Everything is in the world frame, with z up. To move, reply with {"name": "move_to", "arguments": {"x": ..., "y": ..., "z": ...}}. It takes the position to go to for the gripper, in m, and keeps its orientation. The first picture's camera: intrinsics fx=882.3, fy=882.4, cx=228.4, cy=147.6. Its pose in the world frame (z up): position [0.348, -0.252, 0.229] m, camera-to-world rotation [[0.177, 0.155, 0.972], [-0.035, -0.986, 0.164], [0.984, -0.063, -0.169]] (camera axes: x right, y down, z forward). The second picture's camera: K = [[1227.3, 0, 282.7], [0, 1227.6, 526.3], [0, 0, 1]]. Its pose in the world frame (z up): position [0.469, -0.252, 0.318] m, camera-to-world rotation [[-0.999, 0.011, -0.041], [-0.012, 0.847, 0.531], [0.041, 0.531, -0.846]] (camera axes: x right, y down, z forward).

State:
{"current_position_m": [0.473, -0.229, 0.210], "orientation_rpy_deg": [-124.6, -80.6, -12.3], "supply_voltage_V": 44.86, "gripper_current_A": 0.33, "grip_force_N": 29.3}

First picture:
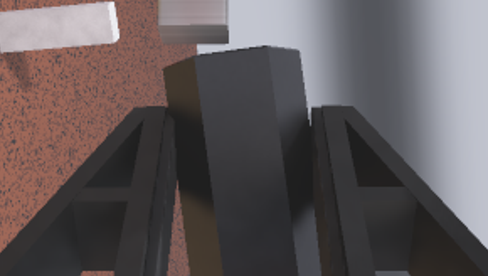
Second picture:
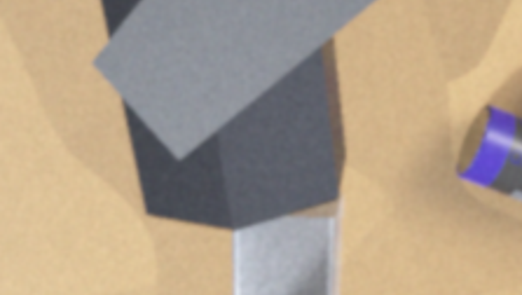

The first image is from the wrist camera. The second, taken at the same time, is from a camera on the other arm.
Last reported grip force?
29.3 N
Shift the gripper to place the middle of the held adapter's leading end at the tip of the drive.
{"name": "move_to", "arguments": {"x": 0.469, "y": -0.226, "z": 0.206}}
